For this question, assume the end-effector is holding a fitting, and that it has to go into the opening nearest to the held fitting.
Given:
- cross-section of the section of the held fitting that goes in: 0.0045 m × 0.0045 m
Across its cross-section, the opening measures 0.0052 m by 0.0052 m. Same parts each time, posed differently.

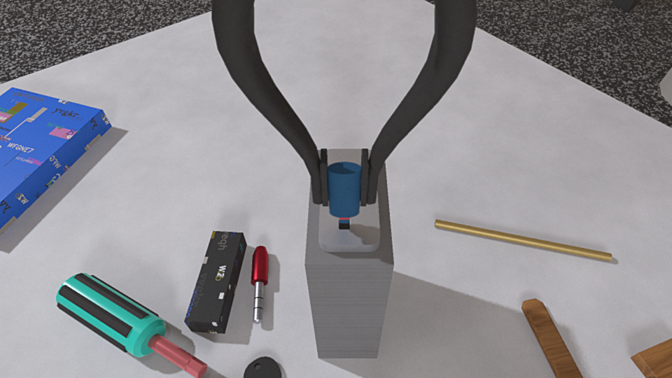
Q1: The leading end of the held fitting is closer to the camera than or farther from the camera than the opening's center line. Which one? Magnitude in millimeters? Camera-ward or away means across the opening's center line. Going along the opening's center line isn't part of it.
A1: 0 mm

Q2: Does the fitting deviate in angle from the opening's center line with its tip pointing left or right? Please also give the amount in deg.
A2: 0 degrees
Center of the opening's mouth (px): x=344, y=224
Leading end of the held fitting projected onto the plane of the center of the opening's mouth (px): x=344, y=224

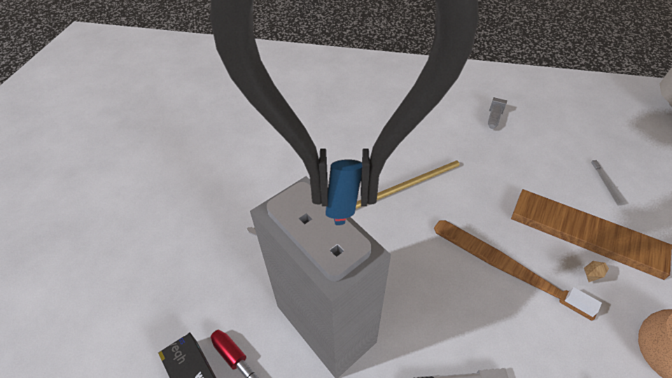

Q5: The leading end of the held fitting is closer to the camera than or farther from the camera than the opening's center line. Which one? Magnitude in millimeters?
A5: Closer, 2 mm

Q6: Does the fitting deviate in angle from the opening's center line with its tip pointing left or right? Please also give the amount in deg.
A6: Left, 6 degrees
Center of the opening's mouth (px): x=336, y=250
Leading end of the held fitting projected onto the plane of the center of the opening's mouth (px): x=339, y=253

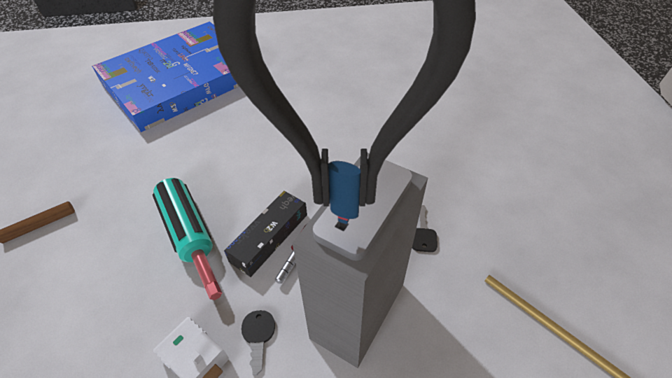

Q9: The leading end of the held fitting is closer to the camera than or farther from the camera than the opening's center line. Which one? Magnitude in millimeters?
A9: Closer, 4 mm

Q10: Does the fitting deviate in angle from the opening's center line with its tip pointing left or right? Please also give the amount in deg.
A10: 0 degrees
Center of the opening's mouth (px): x=341, y=225
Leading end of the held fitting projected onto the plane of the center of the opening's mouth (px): x=344, y=233

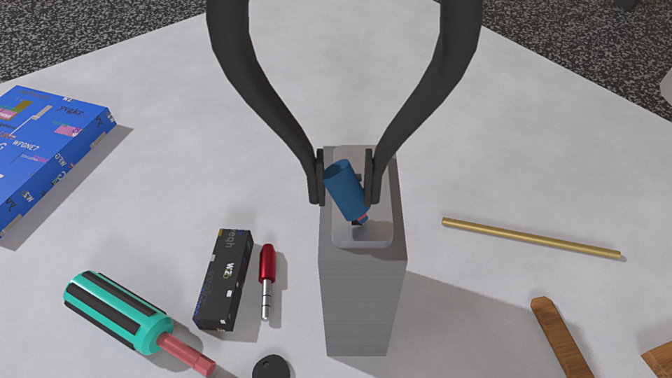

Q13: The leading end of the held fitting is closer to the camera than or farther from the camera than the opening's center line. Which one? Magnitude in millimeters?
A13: Closer, 1 mm

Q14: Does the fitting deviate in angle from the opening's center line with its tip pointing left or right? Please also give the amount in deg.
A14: Right, 21 degrees
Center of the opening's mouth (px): x=357, y=220
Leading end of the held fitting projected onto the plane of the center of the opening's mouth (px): x=363, y=222

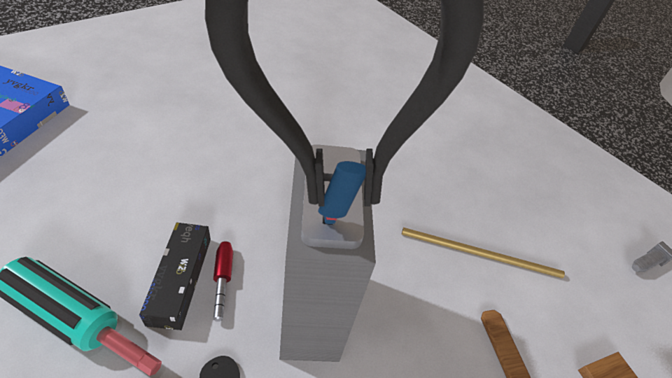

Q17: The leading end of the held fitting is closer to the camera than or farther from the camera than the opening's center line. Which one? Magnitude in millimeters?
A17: Closer, 1 mm

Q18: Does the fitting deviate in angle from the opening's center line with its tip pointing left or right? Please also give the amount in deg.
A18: Left, 9 degrees
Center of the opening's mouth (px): x=328, y=219
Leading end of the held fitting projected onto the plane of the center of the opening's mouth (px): x=328, y=221

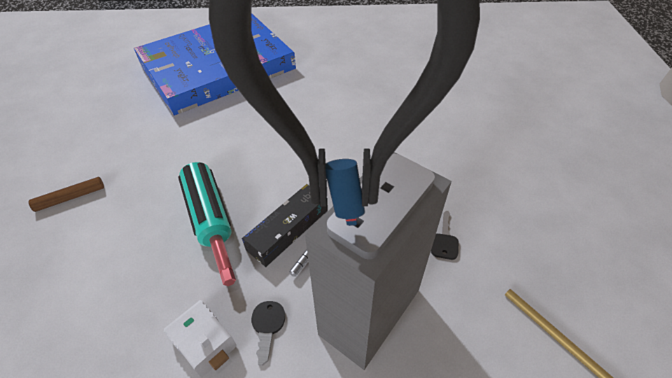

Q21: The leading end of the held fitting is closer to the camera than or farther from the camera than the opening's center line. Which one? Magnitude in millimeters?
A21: Closer, 4 mm

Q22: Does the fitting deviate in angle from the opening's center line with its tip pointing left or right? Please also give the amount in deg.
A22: Right, 9 degrees
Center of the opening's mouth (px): x=356, y=221
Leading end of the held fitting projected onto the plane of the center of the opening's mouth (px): x=352, y=229

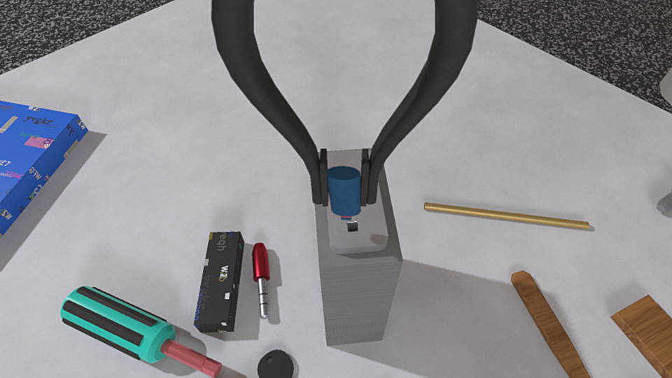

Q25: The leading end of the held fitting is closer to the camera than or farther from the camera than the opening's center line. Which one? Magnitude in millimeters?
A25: Closer, 2 mm

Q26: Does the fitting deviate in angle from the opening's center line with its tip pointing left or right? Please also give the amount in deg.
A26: Right, 3 degrees
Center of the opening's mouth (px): x=353, y=226
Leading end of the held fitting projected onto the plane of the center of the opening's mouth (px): x=346, y=230

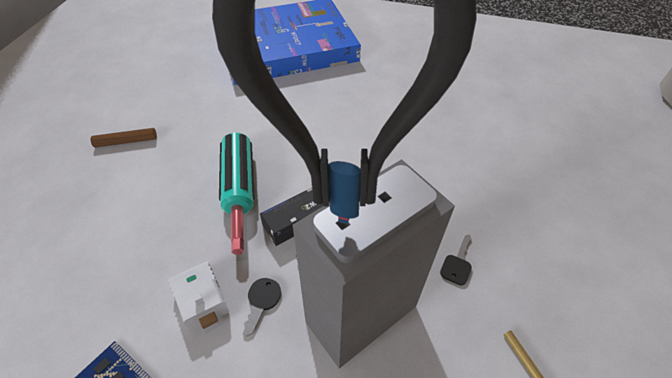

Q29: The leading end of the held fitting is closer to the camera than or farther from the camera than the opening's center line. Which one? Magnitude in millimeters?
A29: Closer, 2 mm

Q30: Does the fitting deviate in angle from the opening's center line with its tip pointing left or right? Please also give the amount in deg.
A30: Right, 1 degree
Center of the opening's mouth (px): x=343, y=223
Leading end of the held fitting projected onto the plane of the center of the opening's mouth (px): x=344, y=227
